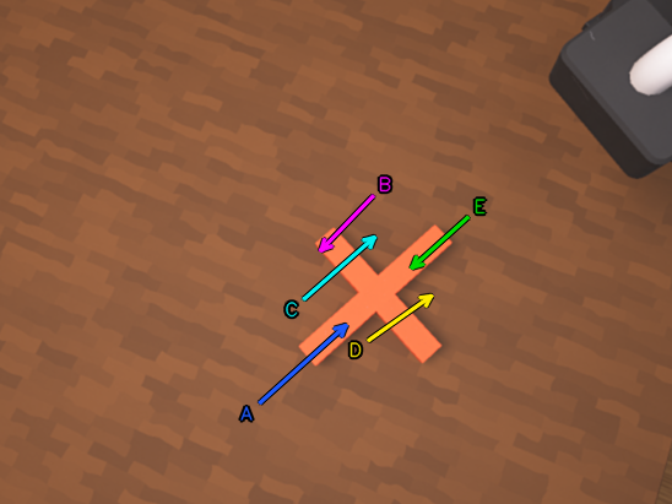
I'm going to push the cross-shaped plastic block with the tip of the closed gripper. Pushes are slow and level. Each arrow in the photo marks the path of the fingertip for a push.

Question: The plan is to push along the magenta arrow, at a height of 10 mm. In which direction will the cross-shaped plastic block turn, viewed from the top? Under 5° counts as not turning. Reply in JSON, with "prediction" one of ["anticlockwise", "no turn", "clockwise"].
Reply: {"prediction": "anticlockwise"}
